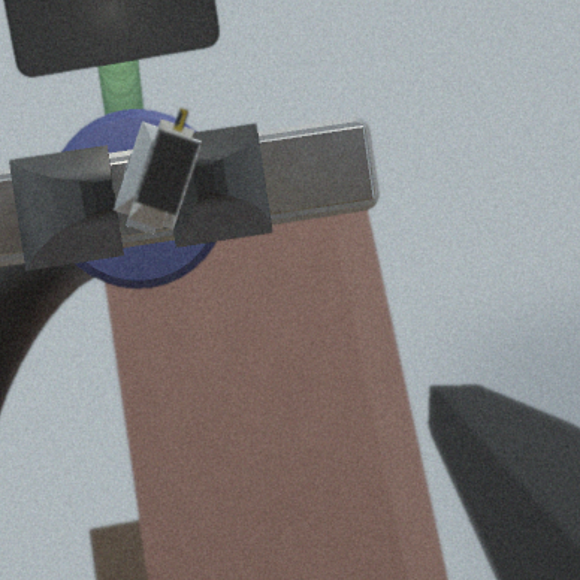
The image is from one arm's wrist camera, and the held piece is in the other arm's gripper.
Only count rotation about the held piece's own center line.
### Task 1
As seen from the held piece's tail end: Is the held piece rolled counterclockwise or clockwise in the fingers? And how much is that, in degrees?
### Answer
27° counterclockwise
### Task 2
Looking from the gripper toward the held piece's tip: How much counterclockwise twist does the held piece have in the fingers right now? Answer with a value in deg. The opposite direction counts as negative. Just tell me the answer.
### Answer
27
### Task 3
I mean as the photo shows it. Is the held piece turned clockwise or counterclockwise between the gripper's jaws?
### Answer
clockwise
